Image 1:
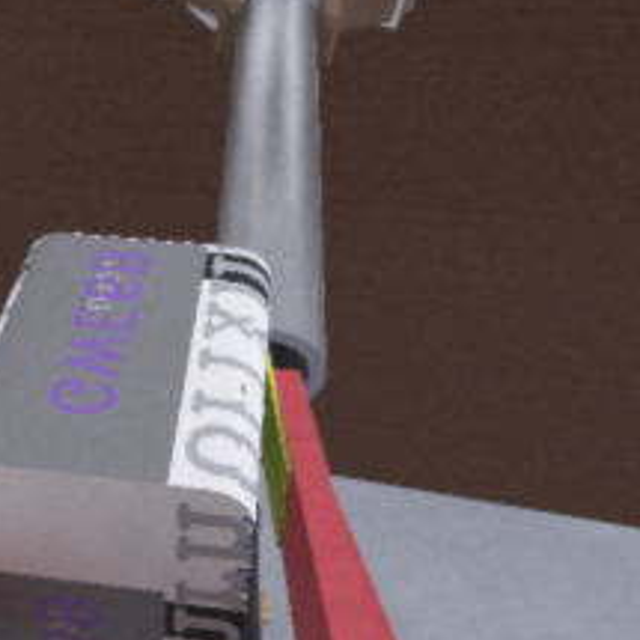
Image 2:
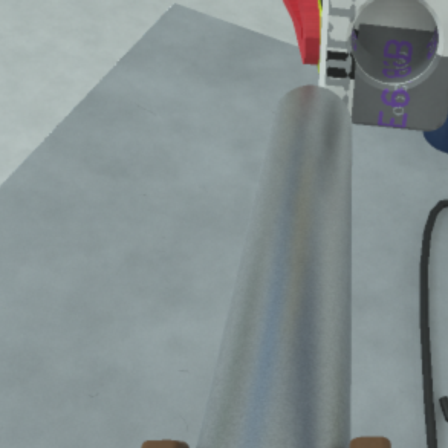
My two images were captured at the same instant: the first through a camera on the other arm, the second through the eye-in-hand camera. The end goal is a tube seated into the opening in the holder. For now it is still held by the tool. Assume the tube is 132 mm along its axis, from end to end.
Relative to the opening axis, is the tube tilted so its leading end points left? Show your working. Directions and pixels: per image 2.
Leading end at (312, 125)
50 mm back along its center line: (301, 217)
If it were straight, that would be at (294, 241)
The difference has a component of 6.8 px right
At about 4.64 px/mm, that's 6.8 / 4.64 = 1.5 mm
Its rear end leans asin(1.5 / 50) = 2° that way, so its leading end points left
=> Yes
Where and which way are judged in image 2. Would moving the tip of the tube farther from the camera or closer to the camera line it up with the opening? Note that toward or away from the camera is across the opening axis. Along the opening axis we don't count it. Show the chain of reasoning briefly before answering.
Image 2: leading end at (312, 125), opening at (394, 43)
Image 1: leading end at (264, 371), opening at (144, 320)
Let g be the gap along the axis, d the offset away from image 2's camera, and s the offset to the right in image 2
s ≈ -19.8 mm
In image 2 it looks 19.5 mm out along the axis: 0.39 g + 0.91 d + 0.12 s = 19.5
In image 1 it looks -3.7 mm out along the axis: 0.62 g - 0.77 d - 0.15 s = -3.7
Solving: g = 12.5 mm, d = 18.7 mm
=> Closer
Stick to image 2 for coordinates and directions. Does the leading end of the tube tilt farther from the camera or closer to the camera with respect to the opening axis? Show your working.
Leading end at (312, 125)
50 mm back along its center line: (301, 217)
If it were straight, that would be at (294, 241)
The difference has a component of 23.9 px closer to the camera
At about 3.75 px/mm, that's 23.9 / 3.75 = 6.4 mm
Its rear end leans asin(6.4 / 50) = 7° that way, so its leading end points farther from the camera
=> Farther
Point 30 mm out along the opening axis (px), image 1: (167, 222)
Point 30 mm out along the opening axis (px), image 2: (394, 99)
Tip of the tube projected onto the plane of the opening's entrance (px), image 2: (316, 103)
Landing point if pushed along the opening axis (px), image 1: (261, 419)
